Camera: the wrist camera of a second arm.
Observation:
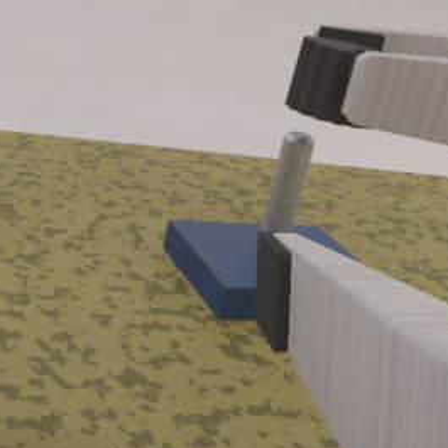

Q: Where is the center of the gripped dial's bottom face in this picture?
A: (330, 115)
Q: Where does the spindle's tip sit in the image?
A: (300, 134)
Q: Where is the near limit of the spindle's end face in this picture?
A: (299, 137)
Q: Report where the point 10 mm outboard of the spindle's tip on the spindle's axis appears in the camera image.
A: (310, 95)
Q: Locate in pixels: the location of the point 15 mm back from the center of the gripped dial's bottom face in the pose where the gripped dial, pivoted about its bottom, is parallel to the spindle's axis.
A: (346, 55)
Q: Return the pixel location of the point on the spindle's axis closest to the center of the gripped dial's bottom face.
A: (306, 111)
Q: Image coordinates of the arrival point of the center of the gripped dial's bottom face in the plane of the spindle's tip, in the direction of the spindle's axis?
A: (324, 137)
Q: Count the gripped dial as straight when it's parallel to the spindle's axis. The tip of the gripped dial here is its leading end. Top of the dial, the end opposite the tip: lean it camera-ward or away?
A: Camera-ward
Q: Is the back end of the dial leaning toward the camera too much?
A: No
